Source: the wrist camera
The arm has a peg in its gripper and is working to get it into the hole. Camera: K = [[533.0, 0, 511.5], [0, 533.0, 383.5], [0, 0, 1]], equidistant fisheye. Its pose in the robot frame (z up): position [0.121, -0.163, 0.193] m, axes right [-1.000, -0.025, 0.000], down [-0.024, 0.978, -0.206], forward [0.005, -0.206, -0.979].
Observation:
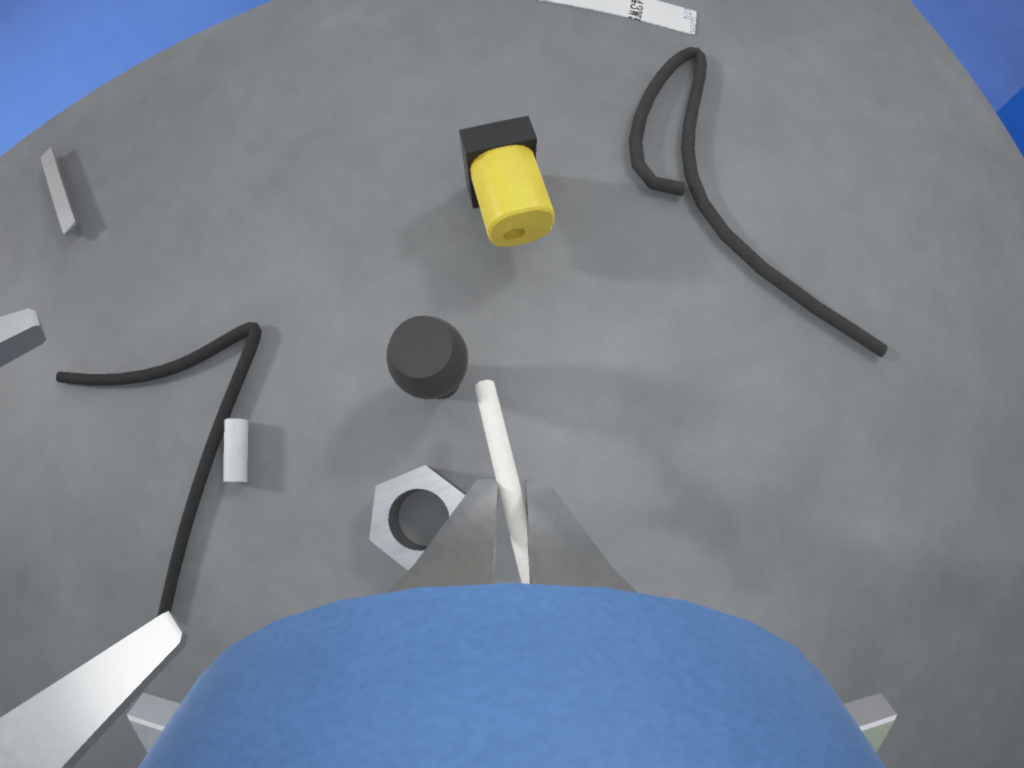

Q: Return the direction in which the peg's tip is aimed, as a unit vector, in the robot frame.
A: [0.26, -0.93, -0.25]
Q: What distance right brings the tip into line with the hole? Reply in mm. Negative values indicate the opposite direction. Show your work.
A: Tip at [484, 384], hole at [514, 234]
Gap along the axis ≈ 51.0 mm
Pushed straight in, it lands at [448, 246]
Its miss has a component of 66.4 px left
Scale that way ≈ 2.83 px/mm
Offset = 66.4 / 2.83 = 23.5 mm
Final answer: 23.5
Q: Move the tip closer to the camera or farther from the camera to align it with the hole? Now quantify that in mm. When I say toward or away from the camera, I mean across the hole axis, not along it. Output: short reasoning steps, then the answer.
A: Tip at [484, 384], hole at [514, 234]
Gap along the axis ≈ 51.0 mm
Pushed straight in, it lands at [448, 246]
Its miss has a component of 6.1 px closer to the camera
Scale that way ≈ 1.28 px/mm
Offset = 6.1 / 1.28 = 4.8 mm
Final answer: Farther, 4.8 mm
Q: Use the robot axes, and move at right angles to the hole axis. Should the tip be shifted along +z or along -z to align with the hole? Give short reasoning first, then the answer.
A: Move right ≈ 23.4 mm, along [-0.96, -0.28, 0.07]
Move farther from the camera ≈ 4.7 mm, along [-0.07, -0.02, -1.00]
z: 23.4 × 0.07 + 4.7 × -1.0 = -3.1 mm
Final answer: -z
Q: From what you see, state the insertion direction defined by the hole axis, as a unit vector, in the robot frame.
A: [0.28, -0.96, 0.00]
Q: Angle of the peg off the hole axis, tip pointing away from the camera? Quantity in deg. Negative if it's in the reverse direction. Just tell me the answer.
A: 15
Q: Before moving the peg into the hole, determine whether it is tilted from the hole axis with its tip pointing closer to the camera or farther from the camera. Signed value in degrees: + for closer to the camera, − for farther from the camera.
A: -15
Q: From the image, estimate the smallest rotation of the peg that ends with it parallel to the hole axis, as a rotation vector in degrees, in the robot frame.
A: [-14, -4, 1]
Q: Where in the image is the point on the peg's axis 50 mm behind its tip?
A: [521, 535]
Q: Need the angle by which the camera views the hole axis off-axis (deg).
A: 63°
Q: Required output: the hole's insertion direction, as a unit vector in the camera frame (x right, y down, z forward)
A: [-0.26, -0.95, 0.20]
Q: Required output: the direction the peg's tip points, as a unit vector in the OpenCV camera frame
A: [-0.23, -0.87, 0.44]
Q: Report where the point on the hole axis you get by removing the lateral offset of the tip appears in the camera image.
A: [554, 367]
